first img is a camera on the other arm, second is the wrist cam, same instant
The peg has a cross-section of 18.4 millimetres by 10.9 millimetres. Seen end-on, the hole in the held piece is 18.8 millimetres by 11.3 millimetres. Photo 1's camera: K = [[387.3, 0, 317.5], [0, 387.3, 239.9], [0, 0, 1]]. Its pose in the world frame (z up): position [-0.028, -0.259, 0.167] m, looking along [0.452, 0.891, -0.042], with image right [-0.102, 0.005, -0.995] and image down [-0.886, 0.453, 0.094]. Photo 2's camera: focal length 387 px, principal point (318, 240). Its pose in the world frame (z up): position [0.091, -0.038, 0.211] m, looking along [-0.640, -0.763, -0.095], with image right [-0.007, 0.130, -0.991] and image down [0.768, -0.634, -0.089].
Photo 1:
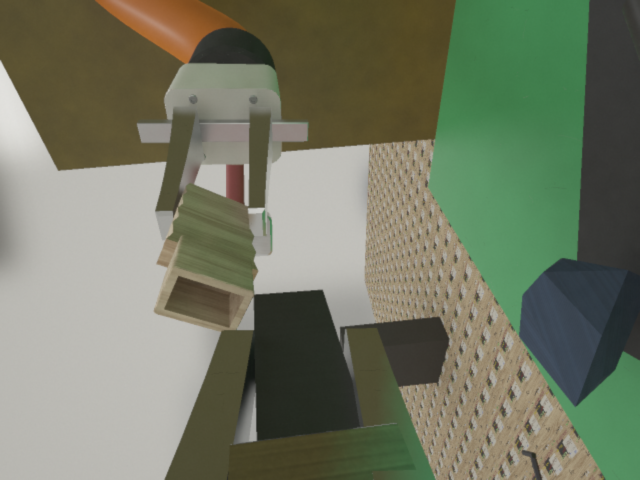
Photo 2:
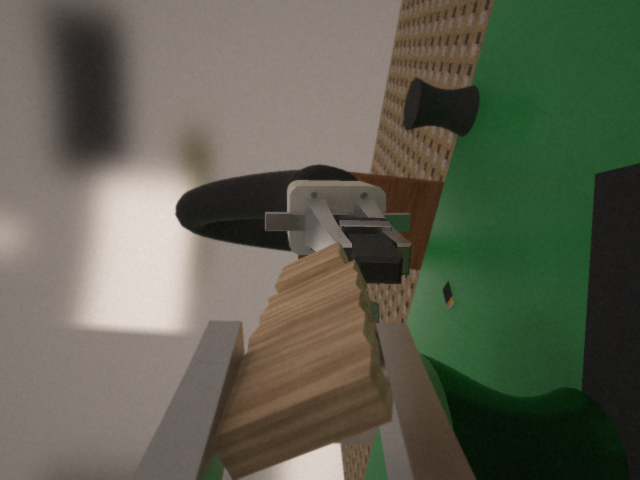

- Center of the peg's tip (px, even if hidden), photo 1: (288, 304)
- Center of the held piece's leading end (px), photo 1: (204, 302)
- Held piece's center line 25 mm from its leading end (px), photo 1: (209, 261)
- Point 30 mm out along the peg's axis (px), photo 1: (280, 255)
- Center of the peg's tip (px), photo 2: (379, 271)
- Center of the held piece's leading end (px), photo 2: (319, 272)
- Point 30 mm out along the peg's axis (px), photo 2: (393, 300)
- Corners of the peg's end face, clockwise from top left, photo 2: (360, 262), (398, 263), (397, 280), (359, 279)
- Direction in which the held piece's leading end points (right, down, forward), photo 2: [0.05, -0.21, 0.98]
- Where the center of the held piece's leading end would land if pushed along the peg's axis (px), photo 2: (320, 269)
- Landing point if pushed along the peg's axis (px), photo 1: (203, 312)
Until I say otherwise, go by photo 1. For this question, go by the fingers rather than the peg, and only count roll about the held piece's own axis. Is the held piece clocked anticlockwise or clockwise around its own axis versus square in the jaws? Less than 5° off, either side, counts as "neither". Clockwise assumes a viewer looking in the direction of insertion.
Anticlockwise
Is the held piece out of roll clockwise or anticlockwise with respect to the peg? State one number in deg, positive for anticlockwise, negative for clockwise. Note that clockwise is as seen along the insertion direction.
27
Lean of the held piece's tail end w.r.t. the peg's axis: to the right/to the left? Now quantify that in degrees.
2° left
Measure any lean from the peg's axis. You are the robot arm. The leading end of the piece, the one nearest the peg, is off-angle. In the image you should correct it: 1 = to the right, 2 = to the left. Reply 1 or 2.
2
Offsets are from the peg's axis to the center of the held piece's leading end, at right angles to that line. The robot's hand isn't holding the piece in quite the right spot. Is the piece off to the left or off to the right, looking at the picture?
It's off to the left.
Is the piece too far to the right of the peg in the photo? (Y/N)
N
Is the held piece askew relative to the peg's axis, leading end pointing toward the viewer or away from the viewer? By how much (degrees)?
0°
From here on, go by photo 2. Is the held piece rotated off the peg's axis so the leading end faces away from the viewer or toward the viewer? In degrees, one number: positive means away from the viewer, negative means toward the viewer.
1
